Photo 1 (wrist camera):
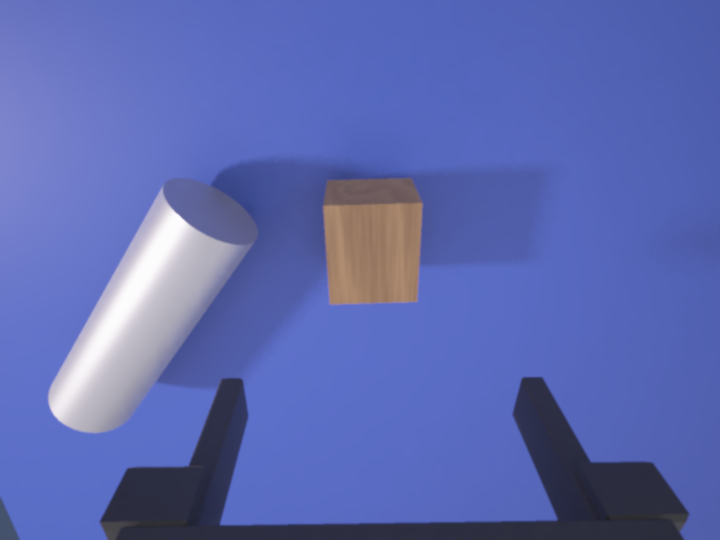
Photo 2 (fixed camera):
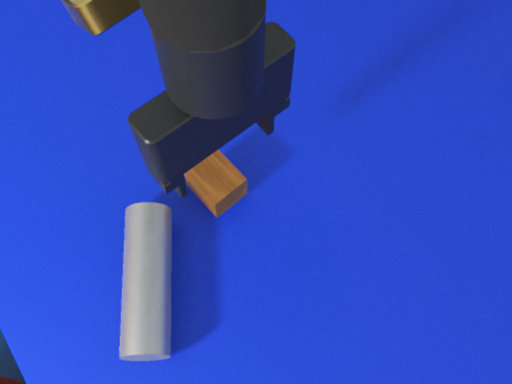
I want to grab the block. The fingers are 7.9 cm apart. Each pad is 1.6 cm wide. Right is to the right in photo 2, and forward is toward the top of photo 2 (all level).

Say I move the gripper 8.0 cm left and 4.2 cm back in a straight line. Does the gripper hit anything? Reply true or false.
false
